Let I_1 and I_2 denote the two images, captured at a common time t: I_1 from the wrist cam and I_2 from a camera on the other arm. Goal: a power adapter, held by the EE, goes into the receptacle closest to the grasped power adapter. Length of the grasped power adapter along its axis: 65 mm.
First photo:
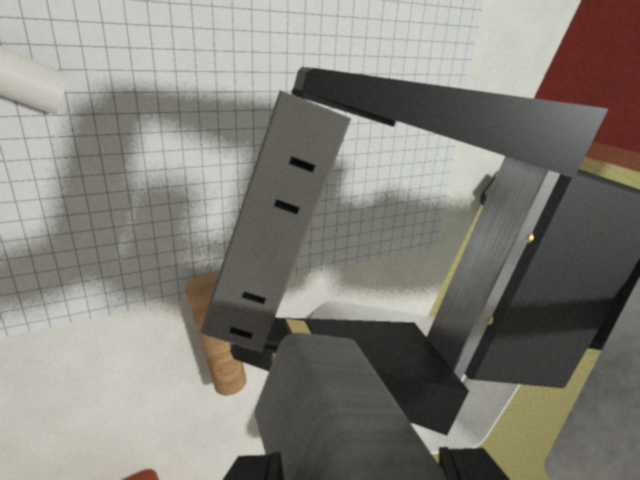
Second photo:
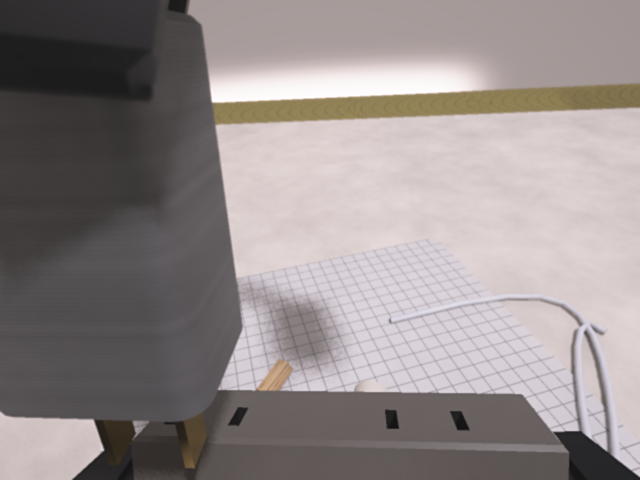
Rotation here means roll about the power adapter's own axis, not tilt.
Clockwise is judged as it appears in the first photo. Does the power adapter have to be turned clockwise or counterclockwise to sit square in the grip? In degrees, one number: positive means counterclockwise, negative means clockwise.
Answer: 26

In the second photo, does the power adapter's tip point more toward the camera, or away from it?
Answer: away

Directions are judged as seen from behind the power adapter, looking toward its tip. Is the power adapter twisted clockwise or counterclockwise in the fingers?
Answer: clockwise

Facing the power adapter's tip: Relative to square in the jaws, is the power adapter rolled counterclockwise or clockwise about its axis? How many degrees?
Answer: counterclockwise, 26°
